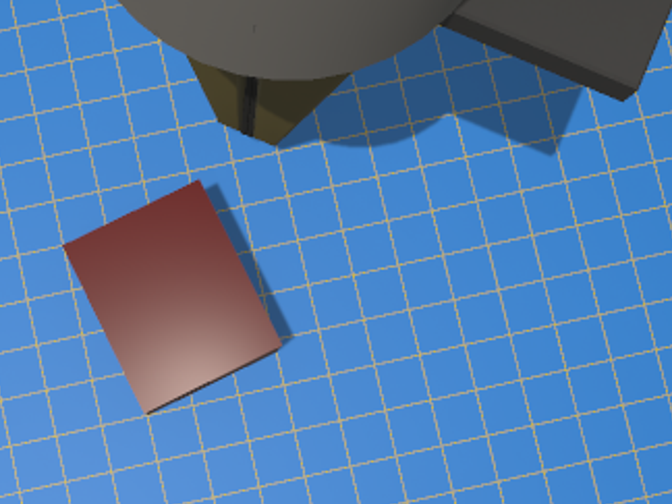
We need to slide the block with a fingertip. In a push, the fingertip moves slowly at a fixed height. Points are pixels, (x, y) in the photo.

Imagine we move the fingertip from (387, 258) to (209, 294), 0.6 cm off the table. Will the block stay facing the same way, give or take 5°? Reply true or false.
true
